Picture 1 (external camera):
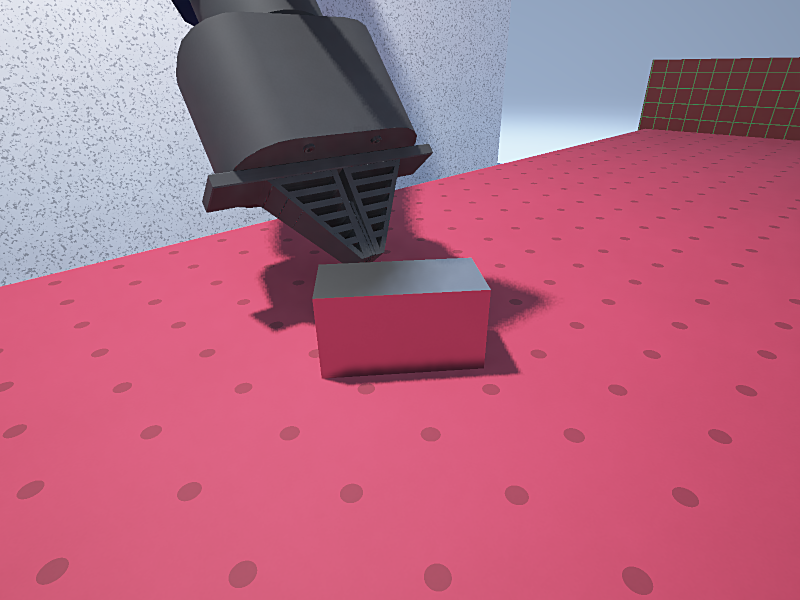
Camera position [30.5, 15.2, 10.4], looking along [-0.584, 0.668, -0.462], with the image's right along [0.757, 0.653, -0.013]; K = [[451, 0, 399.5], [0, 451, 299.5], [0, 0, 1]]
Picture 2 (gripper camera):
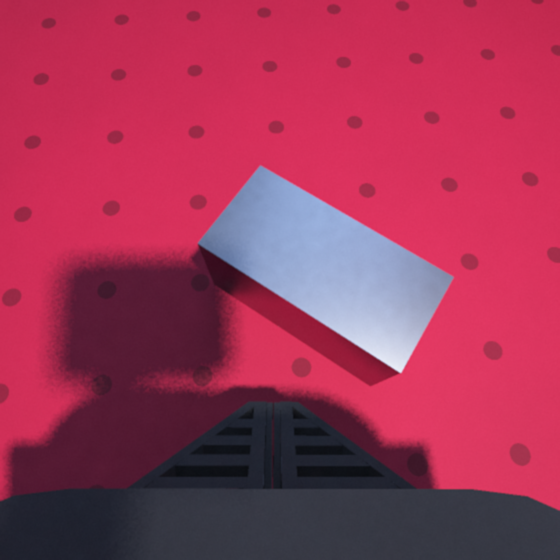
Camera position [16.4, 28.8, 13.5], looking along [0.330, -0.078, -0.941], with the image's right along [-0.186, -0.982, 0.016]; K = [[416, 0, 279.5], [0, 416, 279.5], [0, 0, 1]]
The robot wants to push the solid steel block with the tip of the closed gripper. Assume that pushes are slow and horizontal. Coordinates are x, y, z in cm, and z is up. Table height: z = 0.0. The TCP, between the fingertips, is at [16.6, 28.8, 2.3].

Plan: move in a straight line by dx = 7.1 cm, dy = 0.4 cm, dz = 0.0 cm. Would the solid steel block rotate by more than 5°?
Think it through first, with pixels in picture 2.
The push goes from [273, 423] to [219, 189].
In picture 2, it goes mostly up.
The center of mass is at [318, 281]. Projected to the push's height, it's at [320, 273].
The push's line passes left of the center of mass.
Pushing up, left of the center of mass, turns it clockwise.
Answer: Yes.

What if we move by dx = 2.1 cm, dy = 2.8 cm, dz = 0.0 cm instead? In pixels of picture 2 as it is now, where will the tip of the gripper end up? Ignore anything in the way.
[157, 361]

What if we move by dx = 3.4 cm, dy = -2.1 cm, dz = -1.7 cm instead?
[316, 302]

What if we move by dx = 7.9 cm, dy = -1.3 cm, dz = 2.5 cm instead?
[268, 102]
